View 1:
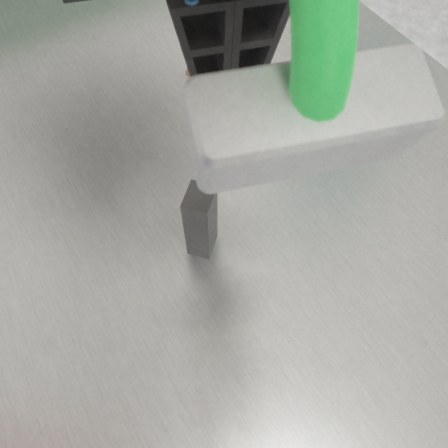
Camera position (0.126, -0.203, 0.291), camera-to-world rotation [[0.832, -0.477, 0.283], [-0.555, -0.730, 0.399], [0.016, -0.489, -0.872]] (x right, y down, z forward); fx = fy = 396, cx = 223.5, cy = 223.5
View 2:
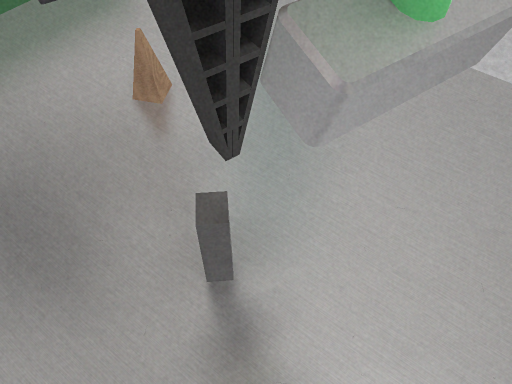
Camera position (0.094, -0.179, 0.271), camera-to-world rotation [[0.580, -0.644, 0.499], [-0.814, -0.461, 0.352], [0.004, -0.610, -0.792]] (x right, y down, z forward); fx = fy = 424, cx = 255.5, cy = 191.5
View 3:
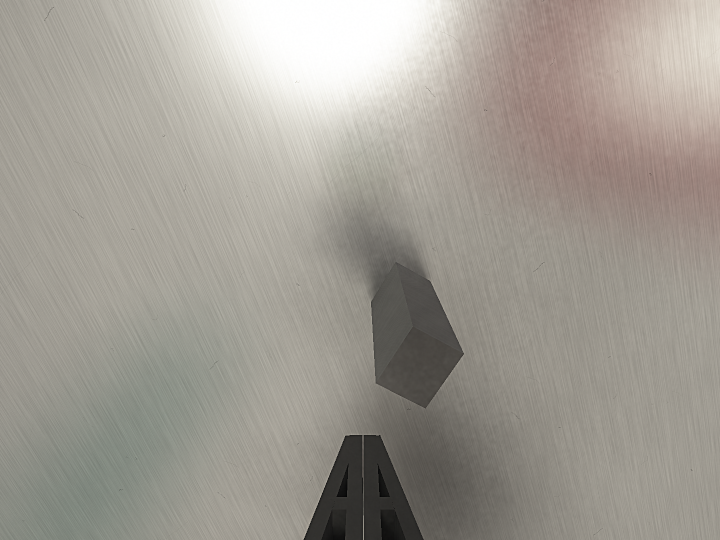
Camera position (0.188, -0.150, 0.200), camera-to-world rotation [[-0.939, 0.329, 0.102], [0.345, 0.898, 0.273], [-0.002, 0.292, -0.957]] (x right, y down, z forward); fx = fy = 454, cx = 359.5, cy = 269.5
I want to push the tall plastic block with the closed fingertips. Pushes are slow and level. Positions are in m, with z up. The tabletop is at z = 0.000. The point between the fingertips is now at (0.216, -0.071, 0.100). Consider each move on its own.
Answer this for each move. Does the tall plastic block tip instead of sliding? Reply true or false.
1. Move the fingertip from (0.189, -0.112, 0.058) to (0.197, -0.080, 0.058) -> true
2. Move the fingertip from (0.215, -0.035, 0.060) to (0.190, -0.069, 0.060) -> true
